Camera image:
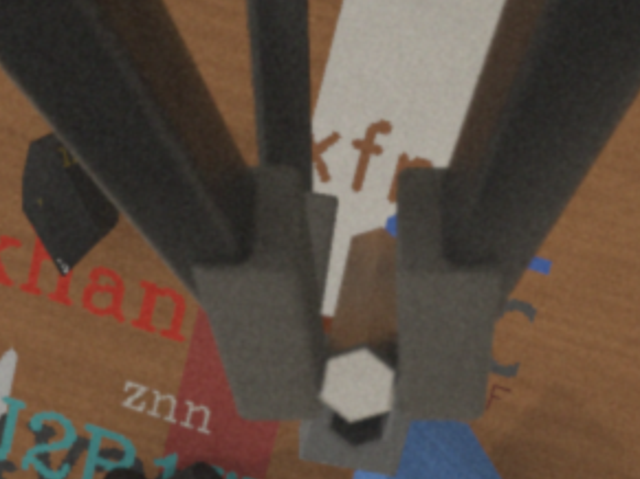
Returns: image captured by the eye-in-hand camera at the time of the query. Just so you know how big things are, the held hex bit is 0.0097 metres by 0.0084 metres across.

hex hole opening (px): [360, 420]
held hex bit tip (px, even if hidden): [376, 256]
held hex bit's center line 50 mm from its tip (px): [358, 376]
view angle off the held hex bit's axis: 15.6 deg
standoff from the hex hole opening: 1.3 mm
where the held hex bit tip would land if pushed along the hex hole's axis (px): [375, 253]
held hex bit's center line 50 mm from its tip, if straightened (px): [401, 380]
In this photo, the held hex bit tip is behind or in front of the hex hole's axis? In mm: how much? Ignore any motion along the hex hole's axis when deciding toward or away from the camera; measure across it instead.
in front, 26.6 mm
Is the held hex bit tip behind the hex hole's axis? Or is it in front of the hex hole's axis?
in front
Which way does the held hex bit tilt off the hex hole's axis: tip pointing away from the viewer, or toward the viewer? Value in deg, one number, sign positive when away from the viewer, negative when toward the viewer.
1.3
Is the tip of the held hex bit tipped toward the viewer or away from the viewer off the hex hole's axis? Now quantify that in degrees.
away, 1.3 deg
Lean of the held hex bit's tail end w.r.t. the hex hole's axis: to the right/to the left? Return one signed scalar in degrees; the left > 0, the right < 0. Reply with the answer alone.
5.4
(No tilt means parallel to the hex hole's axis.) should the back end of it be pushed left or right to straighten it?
right
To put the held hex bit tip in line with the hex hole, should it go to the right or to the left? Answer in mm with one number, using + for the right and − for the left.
-6.1
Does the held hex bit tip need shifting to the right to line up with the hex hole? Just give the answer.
no
